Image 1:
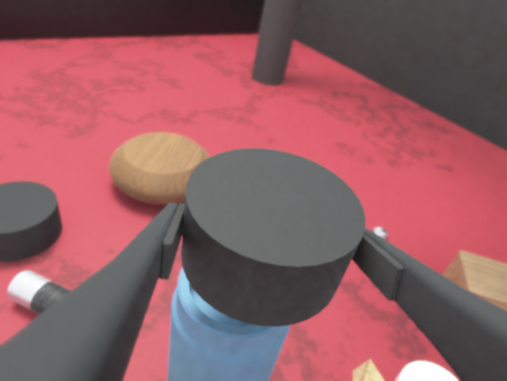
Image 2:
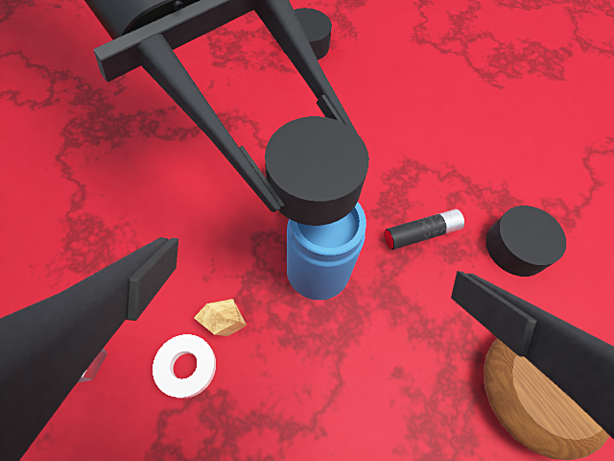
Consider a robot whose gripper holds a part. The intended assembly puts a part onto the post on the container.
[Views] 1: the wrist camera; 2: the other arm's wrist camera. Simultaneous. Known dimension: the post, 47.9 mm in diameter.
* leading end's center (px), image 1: (261, 255)
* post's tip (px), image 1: (237, 283)
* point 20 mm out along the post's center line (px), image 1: (244, 249)
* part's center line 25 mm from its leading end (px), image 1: (276, 198)
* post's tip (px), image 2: (328, 219)
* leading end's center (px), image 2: (314, 184)
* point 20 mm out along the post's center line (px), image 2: (331, 203)
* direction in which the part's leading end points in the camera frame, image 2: [-0.05, 0.45, 0.89]
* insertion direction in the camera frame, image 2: [-0.05, 0.45, 0.89]
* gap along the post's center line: 30 mm
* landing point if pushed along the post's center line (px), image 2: (311, 210)
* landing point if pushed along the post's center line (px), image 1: (247, 308)
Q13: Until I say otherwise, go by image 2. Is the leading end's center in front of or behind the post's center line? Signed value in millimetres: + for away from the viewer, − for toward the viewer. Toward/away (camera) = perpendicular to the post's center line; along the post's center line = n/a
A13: 4
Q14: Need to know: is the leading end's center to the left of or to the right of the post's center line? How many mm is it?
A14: left, 12 mm
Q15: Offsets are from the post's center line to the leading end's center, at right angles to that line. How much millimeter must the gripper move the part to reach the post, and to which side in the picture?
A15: 12 mm to the right
